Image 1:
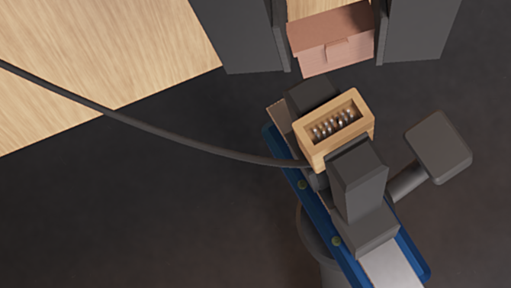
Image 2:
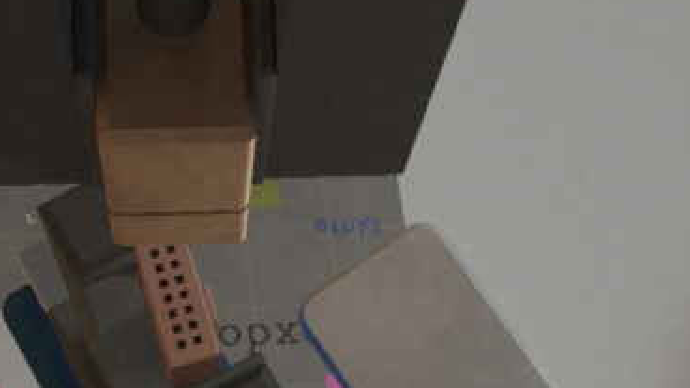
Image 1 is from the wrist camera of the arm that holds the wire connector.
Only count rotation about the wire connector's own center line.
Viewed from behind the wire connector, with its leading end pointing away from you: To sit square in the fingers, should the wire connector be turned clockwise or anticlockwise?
Clockwise
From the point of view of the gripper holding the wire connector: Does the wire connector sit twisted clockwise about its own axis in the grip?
No
